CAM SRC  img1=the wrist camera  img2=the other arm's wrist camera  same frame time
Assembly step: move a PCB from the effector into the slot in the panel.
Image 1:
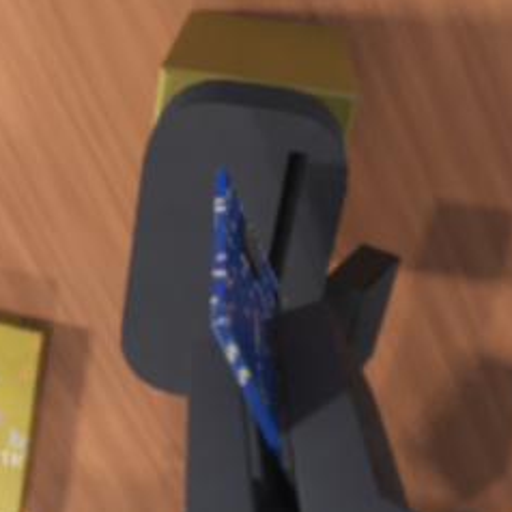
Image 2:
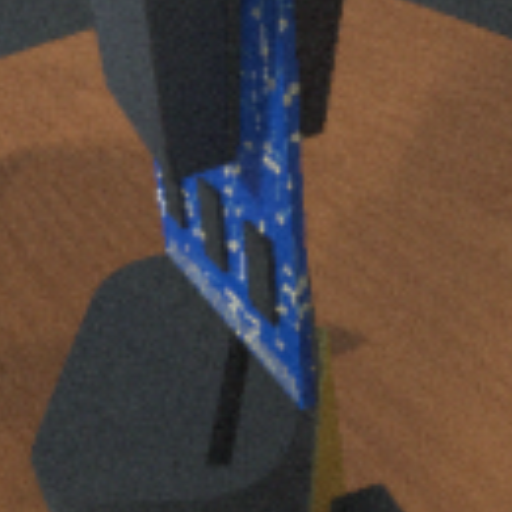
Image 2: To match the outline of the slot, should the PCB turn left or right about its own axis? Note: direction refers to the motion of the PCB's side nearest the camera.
Left
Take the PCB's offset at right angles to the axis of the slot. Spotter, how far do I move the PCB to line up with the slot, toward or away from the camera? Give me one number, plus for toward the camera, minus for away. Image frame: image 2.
+1.2 mm
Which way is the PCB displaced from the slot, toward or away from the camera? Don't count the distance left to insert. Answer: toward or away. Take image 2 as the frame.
away
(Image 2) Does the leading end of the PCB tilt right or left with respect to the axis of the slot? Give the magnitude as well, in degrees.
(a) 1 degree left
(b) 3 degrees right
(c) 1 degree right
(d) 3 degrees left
d
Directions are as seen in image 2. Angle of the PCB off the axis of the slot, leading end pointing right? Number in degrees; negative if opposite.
-3
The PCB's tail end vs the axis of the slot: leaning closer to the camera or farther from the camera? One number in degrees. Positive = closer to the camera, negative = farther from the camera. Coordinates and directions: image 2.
1
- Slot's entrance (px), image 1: (273, 275)
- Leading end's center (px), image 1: (271, 280)
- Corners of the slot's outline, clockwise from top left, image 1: (289, 150), (308, 153), (260, 385), (243, 382)
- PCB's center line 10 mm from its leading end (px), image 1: (274, 307)
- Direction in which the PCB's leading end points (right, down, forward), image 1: [0.15, -0.43, 0.89]
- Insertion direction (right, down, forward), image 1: [0.21, -0.42, 0.88]
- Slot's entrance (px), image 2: (239, 353)
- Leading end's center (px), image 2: (231, 320)
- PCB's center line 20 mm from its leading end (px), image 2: (218, 192)
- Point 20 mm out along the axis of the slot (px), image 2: (217, 230)
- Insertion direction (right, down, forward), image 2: [0.10, 0.77, 0.62]
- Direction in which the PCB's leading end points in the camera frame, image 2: [0.04, 0.78, 0.63]
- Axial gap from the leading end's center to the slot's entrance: 5.0 mm
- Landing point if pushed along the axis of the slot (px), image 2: (236, 349)
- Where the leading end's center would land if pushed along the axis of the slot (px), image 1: (272, 269)
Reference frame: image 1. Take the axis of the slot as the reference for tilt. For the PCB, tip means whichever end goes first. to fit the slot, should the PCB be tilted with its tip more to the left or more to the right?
right
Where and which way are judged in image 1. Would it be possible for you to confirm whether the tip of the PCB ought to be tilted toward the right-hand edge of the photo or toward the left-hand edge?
It ought to be tilted toward the right-hand edge.
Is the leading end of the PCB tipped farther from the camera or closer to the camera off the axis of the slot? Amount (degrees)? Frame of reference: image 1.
0 degrees
